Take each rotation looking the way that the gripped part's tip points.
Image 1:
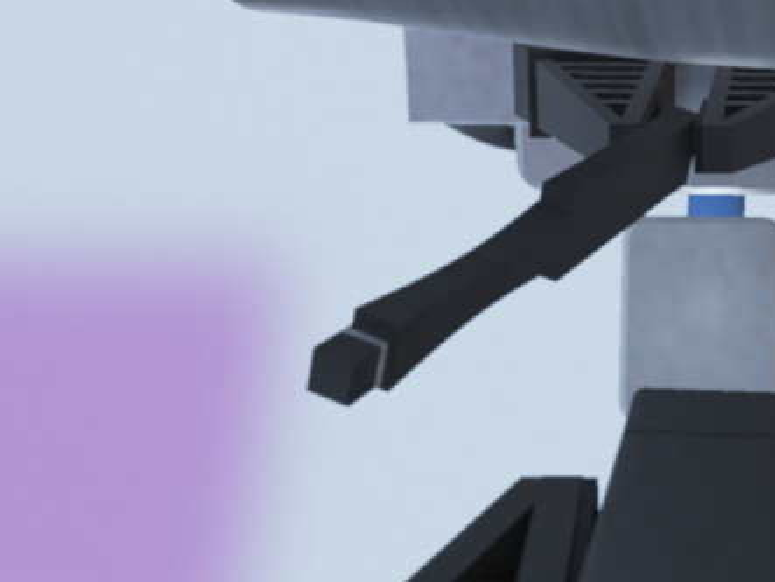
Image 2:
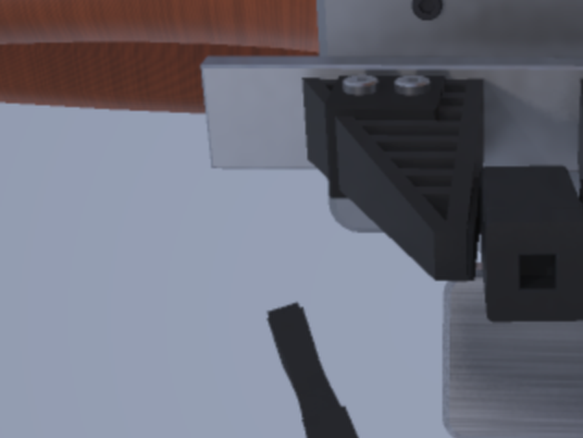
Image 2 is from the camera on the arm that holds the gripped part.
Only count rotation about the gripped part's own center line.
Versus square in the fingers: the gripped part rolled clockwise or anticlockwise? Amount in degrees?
Anticlockwise, 14°

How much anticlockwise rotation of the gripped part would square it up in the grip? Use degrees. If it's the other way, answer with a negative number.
-14
